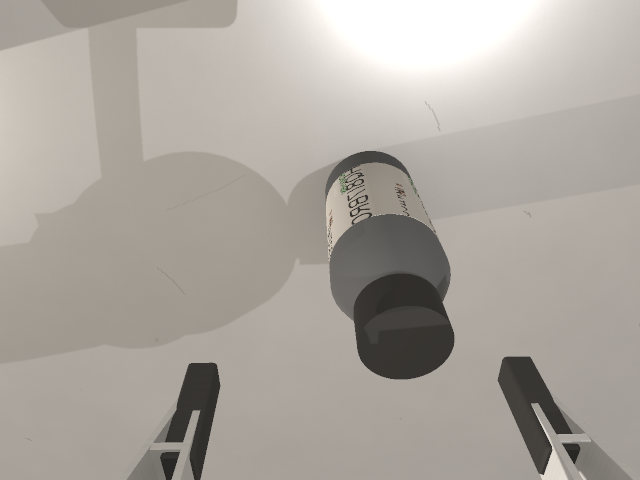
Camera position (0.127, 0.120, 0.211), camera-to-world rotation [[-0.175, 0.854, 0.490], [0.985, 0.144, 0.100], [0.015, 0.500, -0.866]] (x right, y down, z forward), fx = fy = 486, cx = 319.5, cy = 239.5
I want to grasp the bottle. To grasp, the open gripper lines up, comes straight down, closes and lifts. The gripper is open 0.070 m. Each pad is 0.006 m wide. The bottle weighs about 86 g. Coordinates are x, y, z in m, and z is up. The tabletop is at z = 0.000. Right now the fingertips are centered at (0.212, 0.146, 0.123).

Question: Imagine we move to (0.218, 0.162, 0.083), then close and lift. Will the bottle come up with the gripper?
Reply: Yes.

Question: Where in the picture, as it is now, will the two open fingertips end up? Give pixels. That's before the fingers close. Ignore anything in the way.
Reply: (286, 302) and (499, 298)

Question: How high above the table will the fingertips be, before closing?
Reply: 0.083 m

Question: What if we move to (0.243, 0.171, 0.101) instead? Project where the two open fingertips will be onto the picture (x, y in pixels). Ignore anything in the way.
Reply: (301, 401) and (517, 396)
